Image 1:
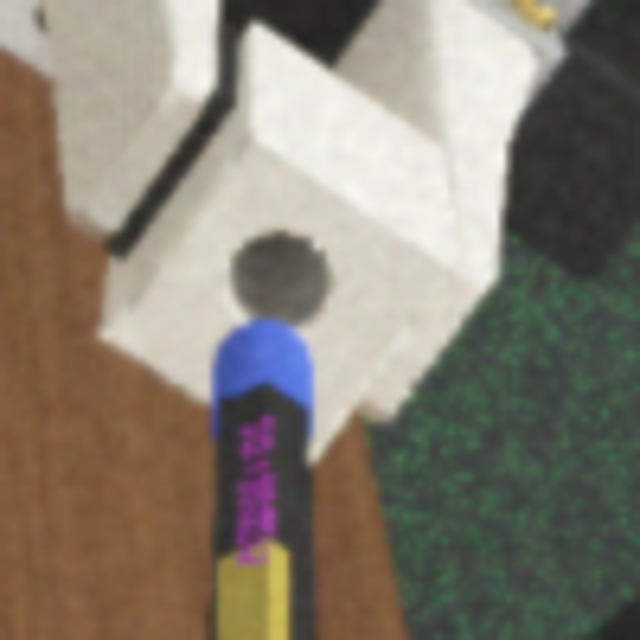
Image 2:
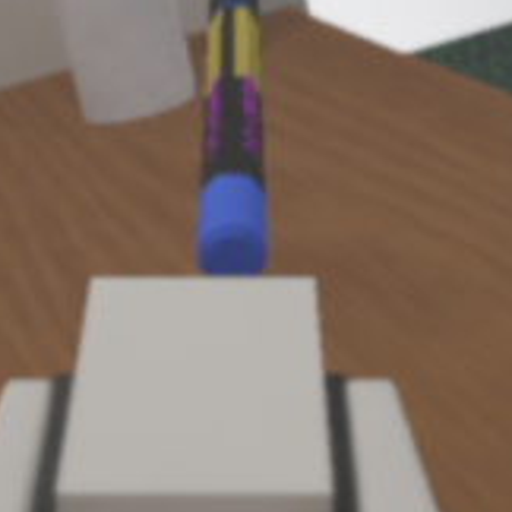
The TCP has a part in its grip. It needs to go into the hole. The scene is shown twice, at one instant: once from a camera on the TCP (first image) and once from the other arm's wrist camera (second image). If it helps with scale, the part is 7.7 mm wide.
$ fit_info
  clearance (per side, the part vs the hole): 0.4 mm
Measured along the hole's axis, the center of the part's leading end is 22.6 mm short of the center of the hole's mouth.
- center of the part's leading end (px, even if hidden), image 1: (262,363)
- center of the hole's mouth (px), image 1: (278,281)
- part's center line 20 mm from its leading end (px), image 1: (262,453)
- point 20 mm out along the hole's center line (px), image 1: (279,360)
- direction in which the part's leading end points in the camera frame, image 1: [-0.01, -0.32, 0.95]
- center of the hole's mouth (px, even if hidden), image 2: (215,365)
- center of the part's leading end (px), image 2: (232,260)
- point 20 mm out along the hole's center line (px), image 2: (218,269)
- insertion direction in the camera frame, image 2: [0.00, 0.32, -0.95]
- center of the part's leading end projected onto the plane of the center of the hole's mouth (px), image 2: (231,368)
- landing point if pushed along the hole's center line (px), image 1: (262,274)
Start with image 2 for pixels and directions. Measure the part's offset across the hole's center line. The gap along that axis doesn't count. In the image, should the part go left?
Yes
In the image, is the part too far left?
No
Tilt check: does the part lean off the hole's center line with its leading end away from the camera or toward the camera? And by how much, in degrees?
0°
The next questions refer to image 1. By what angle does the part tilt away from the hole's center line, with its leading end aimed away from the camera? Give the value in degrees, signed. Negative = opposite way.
0
